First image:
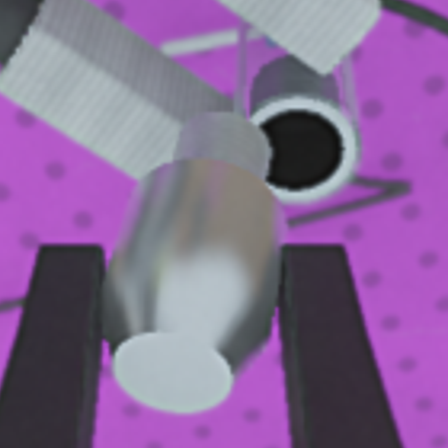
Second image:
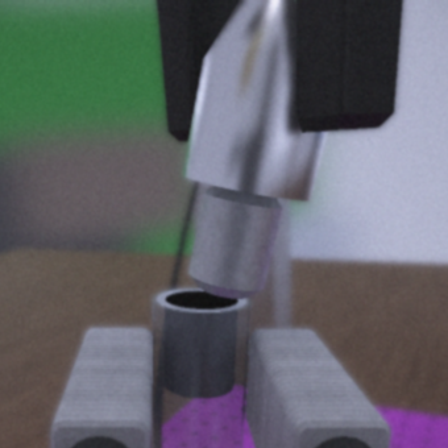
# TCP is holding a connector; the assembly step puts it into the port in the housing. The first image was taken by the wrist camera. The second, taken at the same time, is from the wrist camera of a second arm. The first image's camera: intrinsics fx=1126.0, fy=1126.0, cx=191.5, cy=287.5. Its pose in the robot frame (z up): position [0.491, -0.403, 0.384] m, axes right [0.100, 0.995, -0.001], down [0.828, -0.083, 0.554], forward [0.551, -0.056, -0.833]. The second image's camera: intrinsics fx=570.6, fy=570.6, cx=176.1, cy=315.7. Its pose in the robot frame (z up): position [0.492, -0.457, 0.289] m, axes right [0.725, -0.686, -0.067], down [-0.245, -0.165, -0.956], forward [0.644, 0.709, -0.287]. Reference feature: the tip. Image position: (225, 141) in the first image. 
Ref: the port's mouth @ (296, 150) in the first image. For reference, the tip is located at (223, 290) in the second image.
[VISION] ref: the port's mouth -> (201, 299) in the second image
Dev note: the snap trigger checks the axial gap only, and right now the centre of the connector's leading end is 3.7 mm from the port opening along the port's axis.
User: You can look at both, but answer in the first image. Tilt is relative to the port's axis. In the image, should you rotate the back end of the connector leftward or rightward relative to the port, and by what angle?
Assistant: Rightward, 6.3°
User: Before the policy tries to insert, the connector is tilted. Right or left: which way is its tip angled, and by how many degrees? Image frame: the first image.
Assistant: Right, 6.3 degrees
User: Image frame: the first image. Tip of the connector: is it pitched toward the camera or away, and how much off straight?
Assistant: Toward, 7.1°
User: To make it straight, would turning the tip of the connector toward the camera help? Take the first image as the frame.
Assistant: No
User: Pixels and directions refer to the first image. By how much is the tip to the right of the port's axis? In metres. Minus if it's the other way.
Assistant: -0.0082
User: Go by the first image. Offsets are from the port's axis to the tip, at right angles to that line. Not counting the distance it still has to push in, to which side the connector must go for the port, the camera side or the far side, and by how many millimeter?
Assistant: To the far side, 3.4 mm.
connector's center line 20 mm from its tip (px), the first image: (197, 261)
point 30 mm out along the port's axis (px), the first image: (303, 310)
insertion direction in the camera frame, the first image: [0.05, -0.61, 0.79]
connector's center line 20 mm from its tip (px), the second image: (256, 140)
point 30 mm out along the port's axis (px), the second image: (208, 90)
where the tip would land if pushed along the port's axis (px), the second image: (222, 316)
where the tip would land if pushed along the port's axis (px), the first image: (226, 125)
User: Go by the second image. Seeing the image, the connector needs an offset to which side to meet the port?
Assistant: The left
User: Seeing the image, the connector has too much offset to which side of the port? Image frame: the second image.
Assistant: The right
